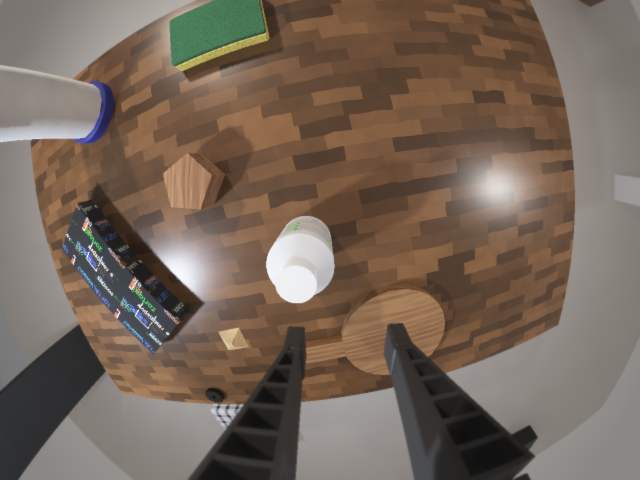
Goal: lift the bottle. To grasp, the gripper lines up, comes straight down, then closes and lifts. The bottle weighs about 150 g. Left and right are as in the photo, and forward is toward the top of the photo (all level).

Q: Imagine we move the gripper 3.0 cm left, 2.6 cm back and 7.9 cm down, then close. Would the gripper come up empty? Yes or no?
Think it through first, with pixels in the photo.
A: Open fingertips: (275, 306) and (324, 306)
Their height above the table: 9.0 cm
Way in: clear.
Between the pads: nothing. They close 0.4 cm to the side of it.
Answer: Yes

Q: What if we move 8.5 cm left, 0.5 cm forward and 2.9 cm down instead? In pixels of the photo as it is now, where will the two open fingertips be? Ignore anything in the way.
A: (177, 297) and (232, 300)

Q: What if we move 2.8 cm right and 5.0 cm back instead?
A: (356, 404) and (418, 397)

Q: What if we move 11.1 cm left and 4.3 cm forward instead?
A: (106, 253) and (156, 254)

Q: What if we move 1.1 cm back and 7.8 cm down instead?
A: (312, 291) and (362, 290)

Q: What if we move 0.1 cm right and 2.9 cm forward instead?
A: (306, 289) and (394, 286)

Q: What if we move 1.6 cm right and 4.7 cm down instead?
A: (335, 298) and (394, 296)

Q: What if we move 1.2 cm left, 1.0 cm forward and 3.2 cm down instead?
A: (287, 293) and (354, 293)

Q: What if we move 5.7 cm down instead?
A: (310, 290) and (367, 289)
